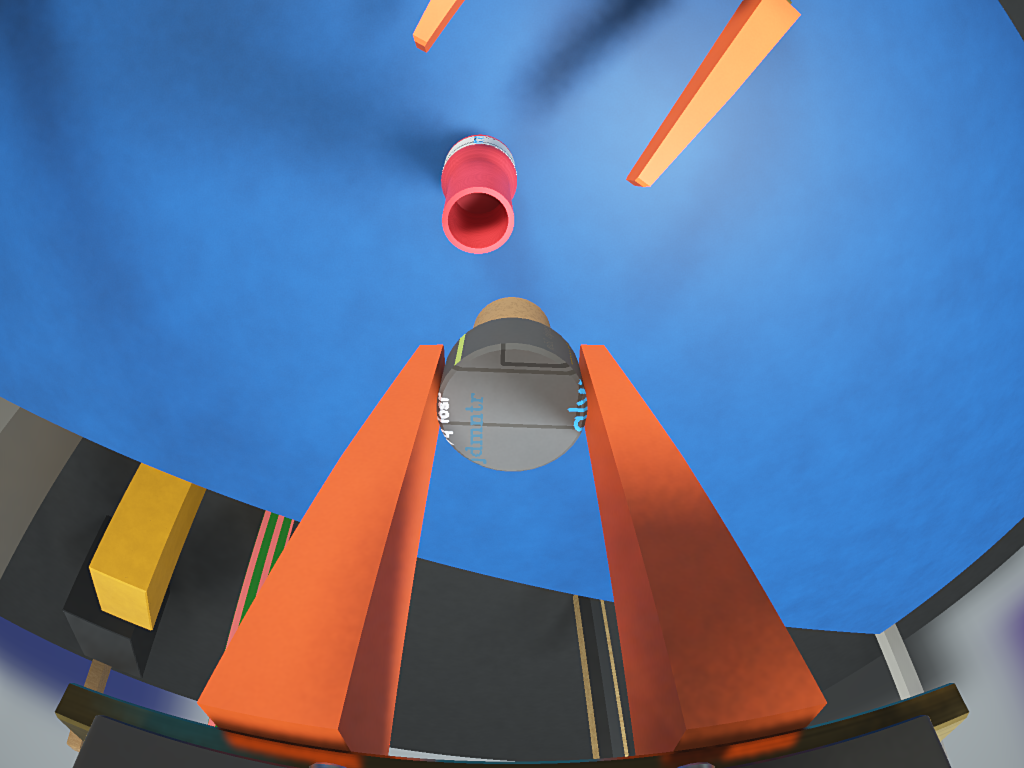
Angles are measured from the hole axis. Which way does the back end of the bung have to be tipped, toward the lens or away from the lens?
Away from the lens

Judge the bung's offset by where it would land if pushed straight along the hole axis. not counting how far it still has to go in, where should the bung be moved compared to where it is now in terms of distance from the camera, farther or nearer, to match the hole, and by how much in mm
nearer, 7.6 mm

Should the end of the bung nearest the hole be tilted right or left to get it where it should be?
left

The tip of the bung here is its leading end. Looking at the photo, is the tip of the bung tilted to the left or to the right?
To the right.

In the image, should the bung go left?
Yes
